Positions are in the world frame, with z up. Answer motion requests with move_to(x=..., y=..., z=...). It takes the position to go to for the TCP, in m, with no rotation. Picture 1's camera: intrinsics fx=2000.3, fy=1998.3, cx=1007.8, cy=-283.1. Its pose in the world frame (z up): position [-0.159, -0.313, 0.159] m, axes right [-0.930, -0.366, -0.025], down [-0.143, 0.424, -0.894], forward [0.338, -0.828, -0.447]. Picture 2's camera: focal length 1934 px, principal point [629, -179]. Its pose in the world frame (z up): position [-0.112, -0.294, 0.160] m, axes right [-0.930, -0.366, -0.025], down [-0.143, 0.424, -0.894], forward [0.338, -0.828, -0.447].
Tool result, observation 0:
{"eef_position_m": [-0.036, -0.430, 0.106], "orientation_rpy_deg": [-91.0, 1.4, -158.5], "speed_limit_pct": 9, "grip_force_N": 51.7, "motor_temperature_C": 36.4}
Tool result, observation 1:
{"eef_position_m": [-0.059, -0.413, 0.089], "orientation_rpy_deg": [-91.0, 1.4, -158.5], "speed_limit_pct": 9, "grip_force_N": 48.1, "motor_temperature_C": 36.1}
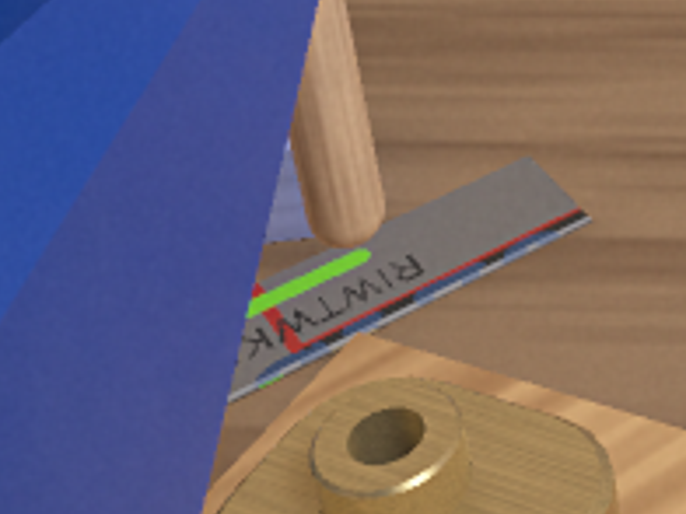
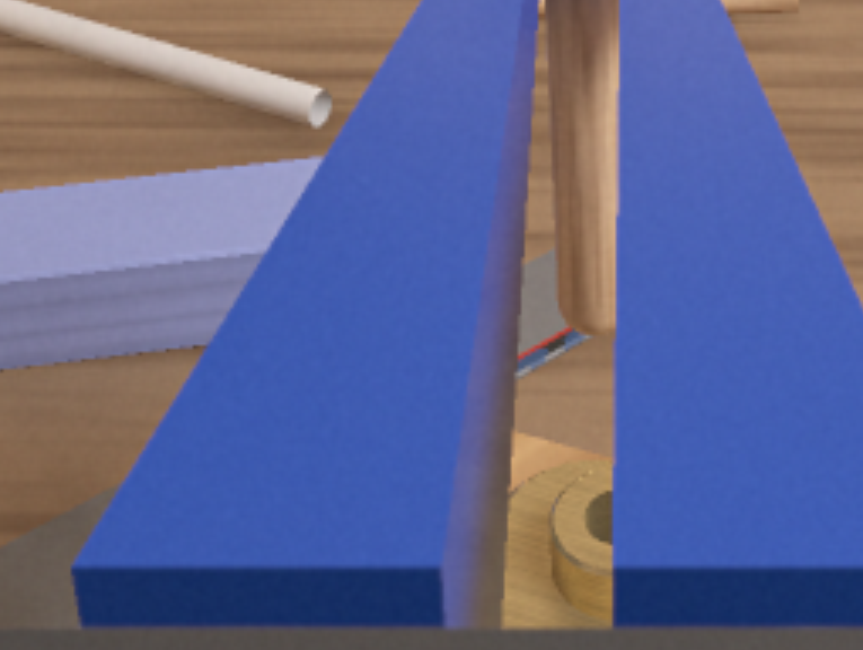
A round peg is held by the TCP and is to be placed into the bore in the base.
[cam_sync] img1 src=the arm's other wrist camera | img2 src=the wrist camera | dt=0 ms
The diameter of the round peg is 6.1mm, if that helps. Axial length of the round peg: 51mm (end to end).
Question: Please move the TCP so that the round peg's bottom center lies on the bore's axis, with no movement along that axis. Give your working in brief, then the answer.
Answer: Now at [-0.059, -0.413, 0.089]
Move by [-0.004, 0.005, 0.000]
x: -0.059 - 0.004 = -0.063
y: -0.413 + 0.005 = -0.408
z: 0.089 + 0.000 = 0.089
Final answer: move_to(x=-0.063, y=-0.408, z=0.089)
